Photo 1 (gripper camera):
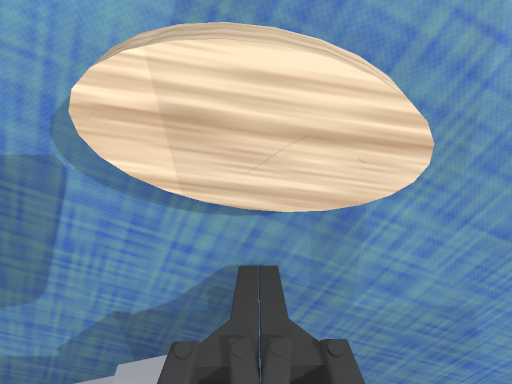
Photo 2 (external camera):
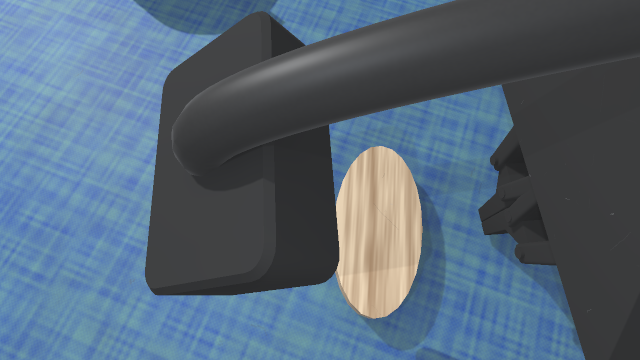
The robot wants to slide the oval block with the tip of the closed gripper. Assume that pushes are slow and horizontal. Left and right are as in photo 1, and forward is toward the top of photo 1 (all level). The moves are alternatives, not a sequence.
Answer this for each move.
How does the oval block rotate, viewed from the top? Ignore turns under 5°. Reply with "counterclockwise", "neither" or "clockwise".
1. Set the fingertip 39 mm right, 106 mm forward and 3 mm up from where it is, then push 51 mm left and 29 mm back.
counterclockwise
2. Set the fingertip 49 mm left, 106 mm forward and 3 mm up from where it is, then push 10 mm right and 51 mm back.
counterclockwise
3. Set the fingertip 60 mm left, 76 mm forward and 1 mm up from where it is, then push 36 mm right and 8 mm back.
neither
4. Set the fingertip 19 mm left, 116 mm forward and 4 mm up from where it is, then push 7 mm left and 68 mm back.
counterclockwise
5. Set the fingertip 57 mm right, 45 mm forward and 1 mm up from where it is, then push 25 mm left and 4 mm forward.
neither
